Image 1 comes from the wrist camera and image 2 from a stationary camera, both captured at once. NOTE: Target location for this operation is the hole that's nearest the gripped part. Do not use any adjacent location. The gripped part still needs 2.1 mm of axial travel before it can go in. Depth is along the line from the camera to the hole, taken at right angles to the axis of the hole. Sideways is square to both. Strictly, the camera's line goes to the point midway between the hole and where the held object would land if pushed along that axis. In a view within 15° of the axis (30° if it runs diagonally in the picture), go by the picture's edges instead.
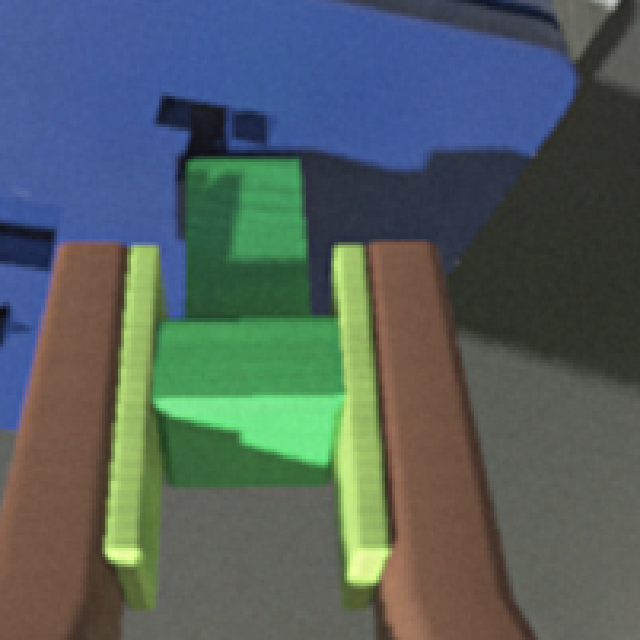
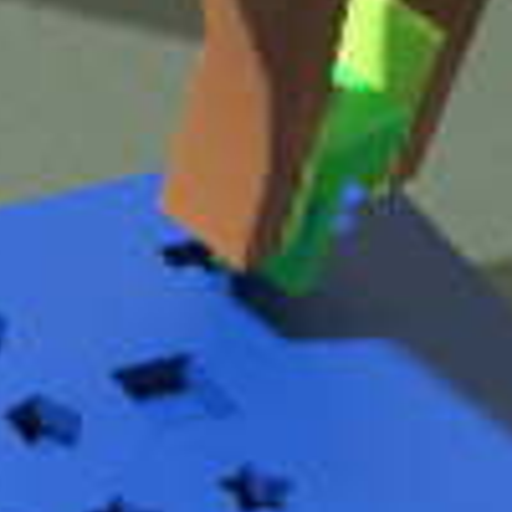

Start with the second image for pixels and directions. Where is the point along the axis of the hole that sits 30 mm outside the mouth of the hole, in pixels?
(272, 81)
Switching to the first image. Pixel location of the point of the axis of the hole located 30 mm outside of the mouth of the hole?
(203, 424)
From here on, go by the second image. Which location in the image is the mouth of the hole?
(218, 268)
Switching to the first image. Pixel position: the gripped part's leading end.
(243, 197)
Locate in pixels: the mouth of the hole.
(207, 146)
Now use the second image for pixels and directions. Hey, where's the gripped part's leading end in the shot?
(272, 268)
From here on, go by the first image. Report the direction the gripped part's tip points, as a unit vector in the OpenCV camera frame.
[-0.02, -0.78, 0.62]
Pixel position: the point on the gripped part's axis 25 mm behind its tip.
(248, 422)
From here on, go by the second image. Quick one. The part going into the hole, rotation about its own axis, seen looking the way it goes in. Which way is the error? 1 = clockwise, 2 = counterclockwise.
2
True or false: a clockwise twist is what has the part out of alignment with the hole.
False
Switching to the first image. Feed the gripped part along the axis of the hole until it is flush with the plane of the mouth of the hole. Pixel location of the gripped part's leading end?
(243, 182)
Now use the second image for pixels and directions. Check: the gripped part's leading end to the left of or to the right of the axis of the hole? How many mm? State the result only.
Right, 6.1 mm
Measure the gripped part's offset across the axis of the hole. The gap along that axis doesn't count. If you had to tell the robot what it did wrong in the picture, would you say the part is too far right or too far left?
I'd say it's too far right.
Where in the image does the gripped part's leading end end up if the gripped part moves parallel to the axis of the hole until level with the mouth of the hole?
(268, 281)
